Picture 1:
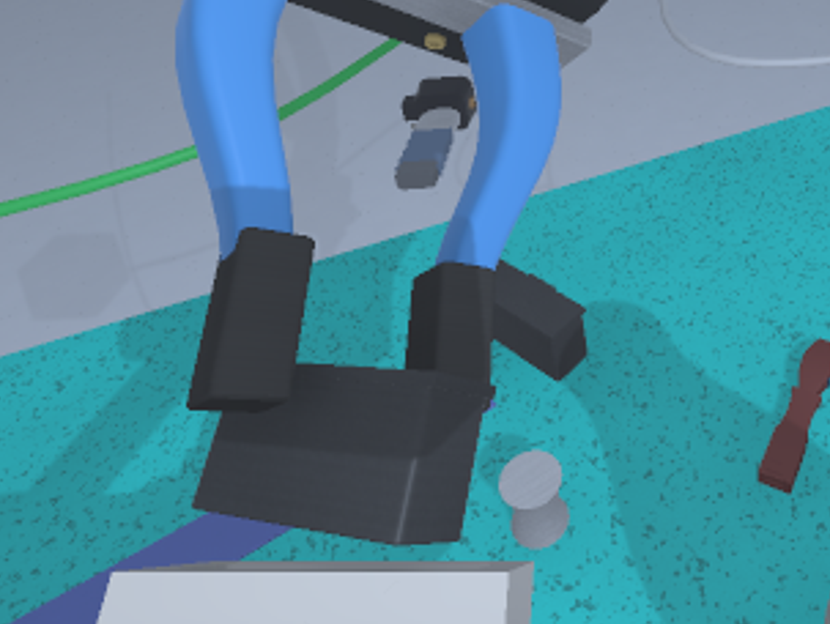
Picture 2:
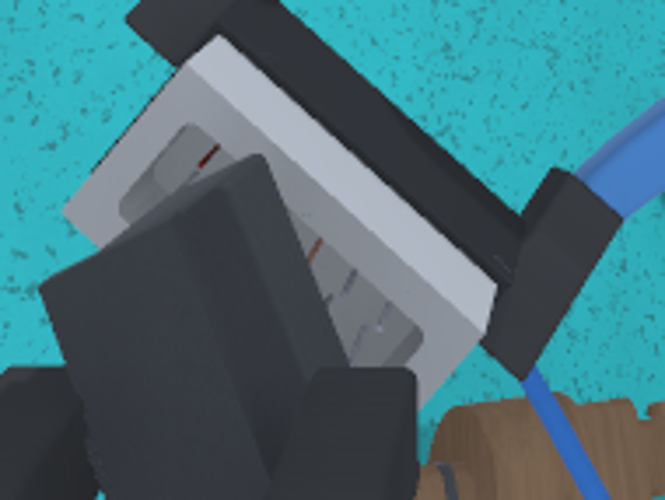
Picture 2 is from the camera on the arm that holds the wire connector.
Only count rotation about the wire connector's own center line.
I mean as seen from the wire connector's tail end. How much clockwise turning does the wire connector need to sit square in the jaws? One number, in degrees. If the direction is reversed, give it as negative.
26
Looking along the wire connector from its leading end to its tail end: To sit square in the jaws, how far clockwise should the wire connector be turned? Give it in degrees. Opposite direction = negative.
-26
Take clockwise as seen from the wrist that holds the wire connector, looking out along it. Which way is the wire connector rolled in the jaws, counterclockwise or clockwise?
Counterclockwise
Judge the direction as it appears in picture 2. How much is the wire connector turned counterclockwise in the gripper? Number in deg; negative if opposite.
26
